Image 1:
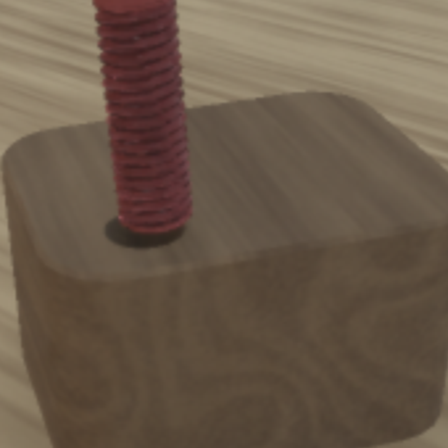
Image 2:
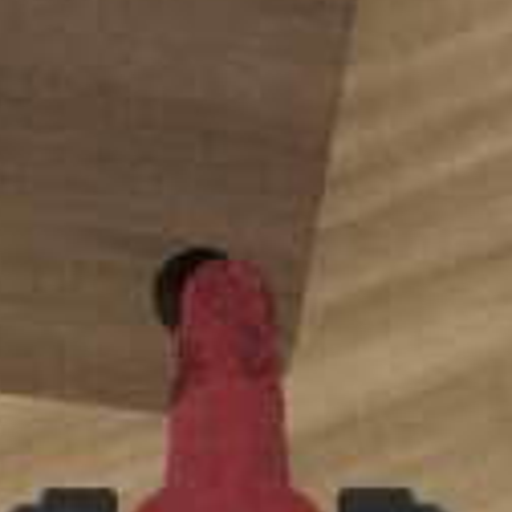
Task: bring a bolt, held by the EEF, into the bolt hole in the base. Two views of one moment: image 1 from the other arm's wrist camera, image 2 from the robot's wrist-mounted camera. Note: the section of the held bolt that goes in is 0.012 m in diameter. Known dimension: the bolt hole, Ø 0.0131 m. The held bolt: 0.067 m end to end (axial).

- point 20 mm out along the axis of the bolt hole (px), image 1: (140, 110)
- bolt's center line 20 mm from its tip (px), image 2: (227, 367)
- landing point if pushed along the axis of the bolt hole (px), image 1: (156, 236)
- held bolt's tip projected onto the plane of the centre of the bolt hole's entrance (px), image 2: (227, 291)
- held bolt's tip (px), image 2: (227, 299)
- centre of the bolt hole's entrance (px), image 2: (202, 296)
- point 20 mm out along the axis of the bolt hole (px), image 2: (200, 350)
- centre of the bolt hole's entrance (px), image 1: (144, 228)
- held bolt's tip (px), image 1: (156, 215)
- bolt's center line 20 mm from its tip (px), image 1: (143, 94)
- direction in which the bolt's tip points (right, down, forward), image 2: [0.00, -0.35, 0.94]
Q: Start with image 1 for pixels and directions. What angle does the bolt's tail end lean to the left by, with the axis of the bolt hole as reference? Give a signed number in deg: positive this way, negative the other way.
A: 4
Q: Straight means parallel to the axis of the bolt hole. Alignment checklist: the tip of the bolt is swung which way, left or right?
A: right
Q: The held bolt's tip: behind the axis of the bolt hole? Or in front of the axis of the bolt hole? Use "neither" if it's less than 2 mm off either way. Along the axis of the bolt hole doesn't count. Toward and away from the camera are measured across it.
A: in front
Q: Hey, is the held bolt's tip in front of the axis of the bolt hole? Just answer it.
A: yes
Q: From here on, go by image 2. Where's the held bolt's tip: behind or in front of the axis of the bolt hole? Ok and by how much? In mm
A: 1 mm in front
